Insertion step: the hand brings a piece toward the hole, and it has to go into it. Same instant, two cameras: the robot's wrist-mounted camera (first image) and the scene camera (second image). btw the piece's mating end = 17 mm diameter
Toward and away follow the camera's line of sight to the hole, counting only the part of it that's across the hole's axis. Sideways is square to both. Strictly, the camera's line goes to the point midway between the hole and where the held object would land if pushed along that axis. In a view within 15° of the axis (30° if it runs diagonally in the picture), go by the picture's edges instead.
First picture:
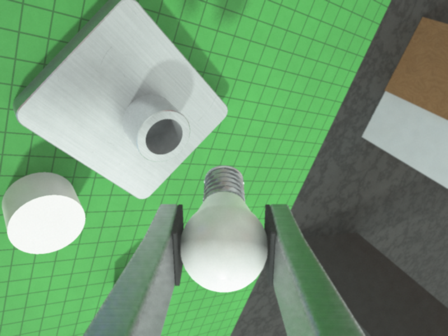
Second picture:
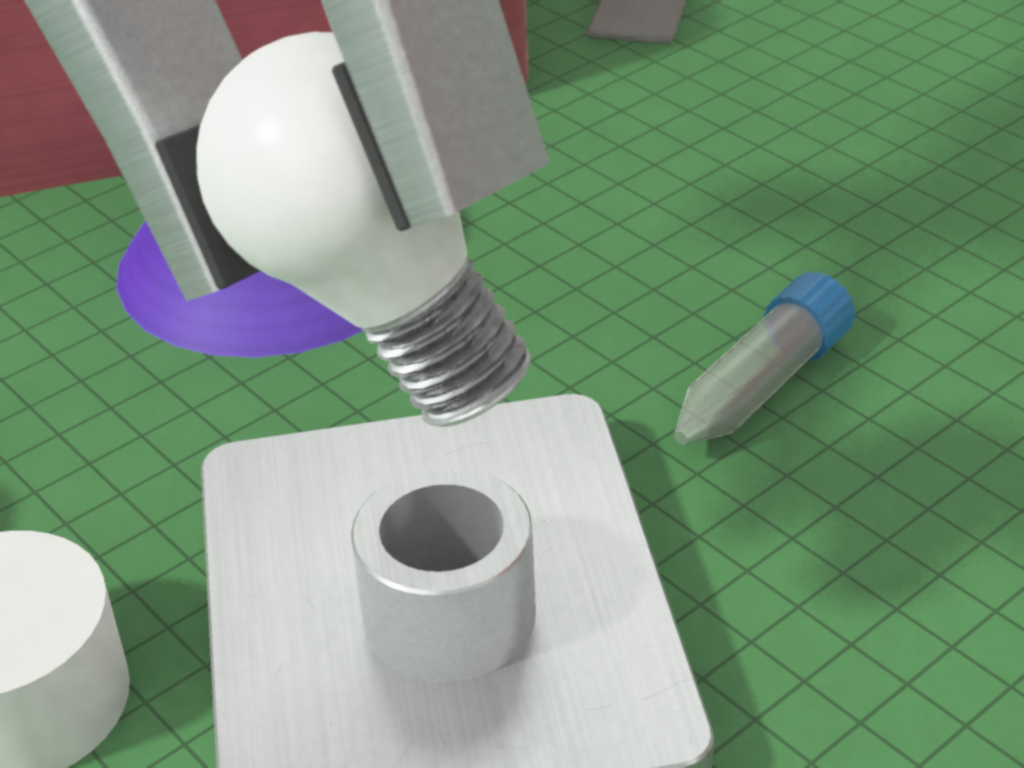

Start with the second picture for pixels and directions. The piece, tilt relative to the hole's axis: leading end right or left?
right
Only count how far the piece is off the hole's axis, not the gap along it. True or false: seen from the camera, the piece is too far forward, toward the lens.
True
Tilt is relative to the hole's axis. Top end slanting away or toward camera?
away
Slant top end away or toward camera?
toward
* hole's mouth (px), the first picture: (164, 137)
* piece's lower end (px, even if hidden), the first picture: (223, 179)
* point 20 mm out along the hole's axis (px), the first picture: (183, 158)
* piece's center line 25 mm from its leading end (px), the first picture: (223, 222)
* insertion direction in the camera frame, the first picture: [-0.51, -0.51, 0.70]
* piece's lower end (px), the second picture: (479, 388)
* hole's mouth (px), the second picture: (441, 526)
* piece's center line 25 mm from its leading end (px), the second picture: (375, 235)
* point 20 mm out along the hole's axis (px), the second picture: (432, 424)
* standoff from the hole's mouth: 35 mm
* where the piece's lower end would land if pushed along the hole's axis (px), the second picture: (491, 576)
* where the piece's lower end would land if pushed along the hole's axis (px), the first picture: (187, 141)
